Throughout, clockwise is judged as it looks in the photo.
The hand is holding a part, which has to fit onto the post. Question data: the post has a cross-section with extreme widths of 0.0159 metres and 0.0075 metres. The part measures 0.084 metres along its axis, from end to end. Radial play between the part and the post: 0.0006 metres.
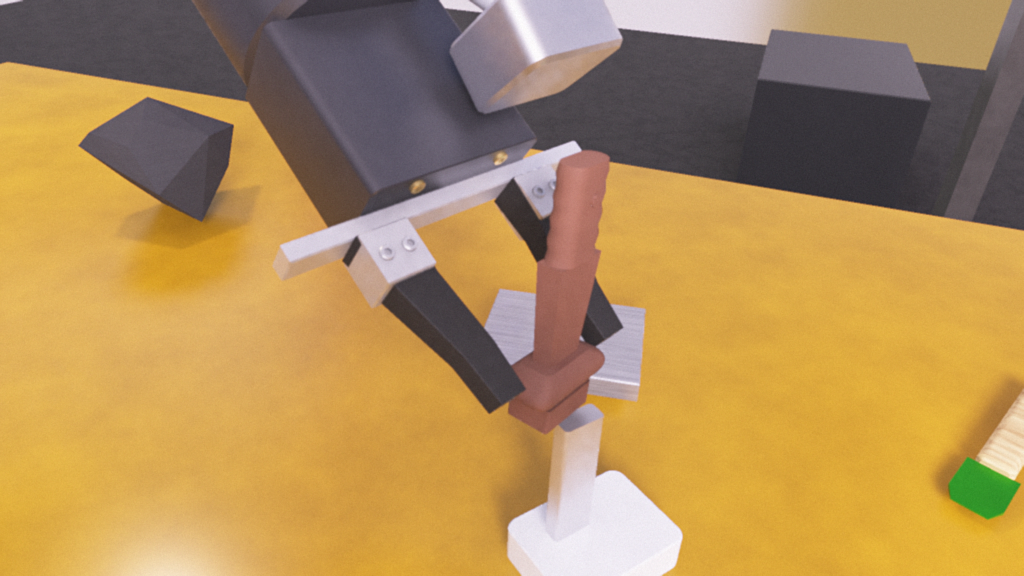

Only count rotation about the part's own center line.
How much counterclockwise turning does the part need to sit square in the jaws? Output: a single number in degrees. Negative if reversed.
-7

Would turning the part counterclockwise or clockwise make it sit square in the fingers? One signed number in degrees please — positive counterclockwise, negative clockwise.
-7
